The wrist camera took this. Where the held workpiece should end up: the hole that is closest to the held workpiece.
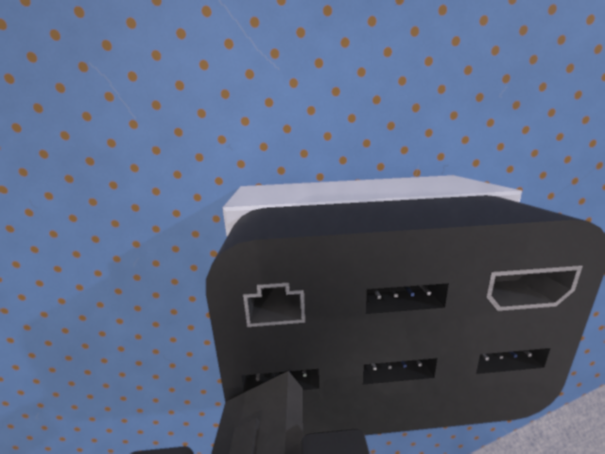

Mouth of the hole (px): (281, 382)
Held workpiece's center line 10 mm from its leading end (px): (258, 434)
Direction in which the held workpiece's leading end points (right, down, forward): [-0.01, -0.32, 0.95]
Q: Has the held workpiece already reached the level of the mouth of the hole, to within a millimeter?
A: Yes
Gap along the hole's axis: 0.7 mm
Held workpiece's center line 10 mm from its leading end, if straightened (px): (260, 433)
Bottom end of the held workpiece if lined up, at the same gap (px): (281, 384)
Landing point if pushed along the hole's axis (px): (263, 391)
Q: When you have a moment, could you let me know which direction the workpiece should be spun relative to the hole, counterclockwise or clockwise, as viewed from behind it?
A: Clockwise
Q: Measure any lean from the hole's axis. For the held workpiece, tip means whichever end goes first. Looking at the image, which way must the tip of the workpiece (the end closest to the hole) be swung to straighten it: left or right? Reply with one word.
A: left
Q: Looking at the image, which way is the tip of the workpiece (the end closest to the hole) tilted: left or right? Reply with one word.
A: right
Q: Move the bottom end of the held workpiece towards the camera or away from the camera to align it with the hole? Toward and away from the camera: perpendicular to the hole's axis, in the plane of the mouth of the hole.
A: Towards
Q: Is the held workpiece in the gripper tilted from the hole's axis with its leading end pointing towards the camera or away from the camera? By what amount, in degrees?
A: Towards, 1 degree
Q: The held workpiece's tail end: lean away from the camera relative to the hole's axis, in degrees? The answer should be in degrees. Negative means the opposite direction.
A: 1
